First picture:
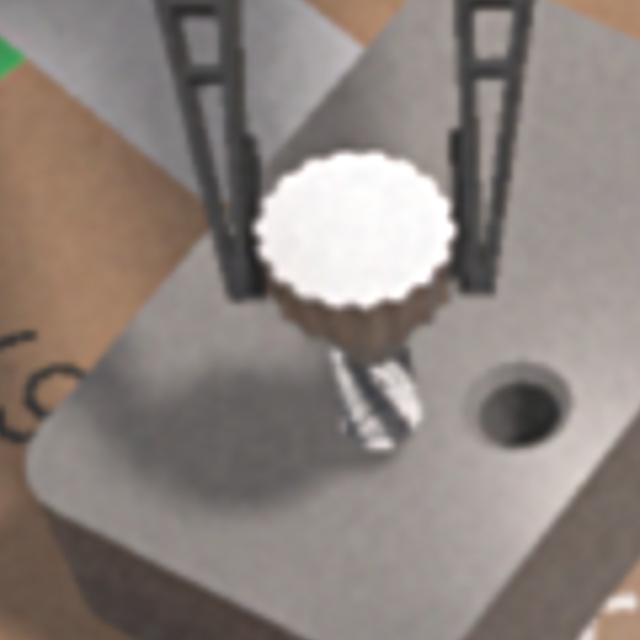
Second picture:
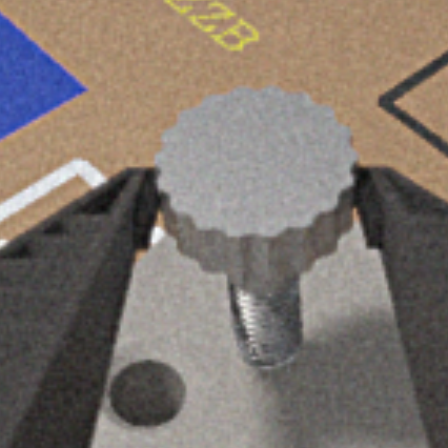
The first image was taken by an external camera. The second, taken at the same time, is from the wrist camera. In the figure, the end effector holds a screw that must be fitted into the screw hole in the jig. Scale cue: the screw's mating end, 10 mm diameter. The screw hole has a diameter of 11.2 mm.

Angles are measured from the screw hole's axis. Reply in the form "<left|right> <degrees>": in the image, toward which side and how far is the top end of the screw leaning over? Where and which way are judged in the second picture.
left 6
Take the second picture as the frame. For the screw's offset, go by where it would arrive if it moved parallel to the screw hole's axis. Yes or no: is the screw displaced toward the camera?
No
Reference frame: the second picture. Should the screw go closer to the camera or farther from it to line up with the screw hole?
Closer
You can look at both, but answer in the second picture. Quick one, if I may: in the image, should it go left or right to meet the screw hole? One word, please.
left
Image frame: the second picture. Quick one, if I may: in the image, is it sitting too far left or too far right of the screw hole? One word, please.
right
